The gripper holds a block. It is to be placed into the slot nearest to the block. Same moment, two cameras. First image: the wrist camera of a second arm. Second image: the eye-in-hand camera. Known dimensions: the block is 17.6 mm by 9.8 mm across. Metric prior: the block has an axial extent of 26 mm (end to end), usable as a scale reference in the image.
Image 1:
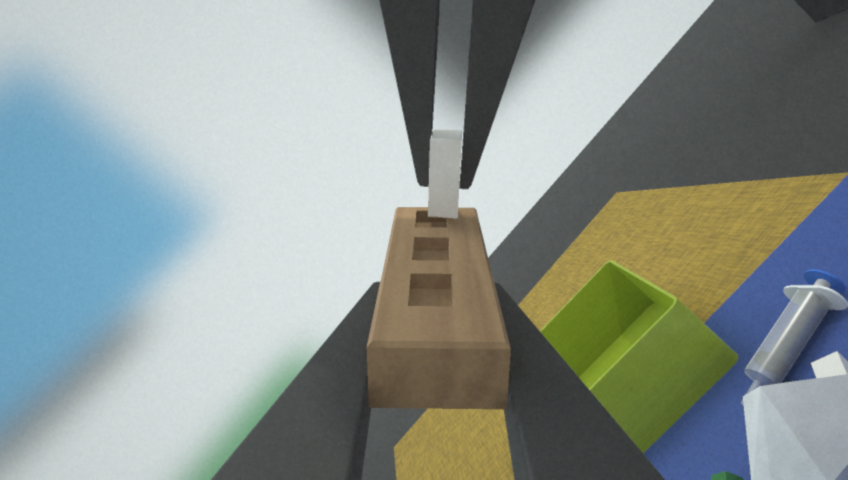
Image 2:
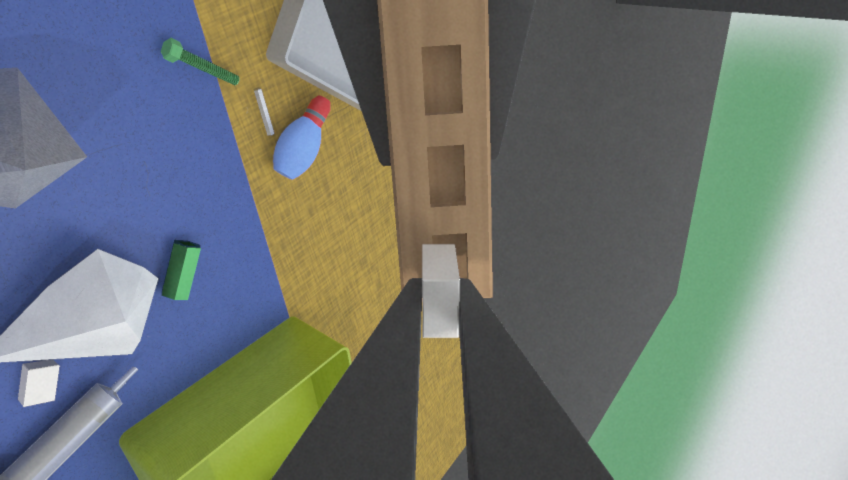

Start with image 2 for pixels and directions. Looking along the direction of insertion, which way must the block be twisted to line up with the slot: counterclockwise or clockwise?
counterclockwise
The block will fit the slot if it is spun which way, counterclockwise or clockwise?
counterclockwise
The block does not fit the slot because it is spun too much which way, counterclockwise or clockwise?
clockwise
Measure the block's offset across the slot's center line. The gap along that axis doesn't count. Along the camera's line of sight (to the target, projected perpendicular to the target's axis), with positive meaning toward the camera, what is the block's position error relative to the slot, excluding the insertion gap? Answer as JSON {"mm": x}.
{"mm": -1}
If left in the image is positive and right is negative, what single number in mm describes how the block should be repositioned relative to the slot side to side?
-4 mm
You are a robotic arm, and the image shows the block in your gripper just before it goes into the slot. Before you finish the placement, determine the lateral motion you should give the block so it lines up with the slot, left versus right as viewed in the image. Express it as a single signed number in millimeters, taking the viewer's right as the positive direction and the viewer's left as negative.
+4 mm
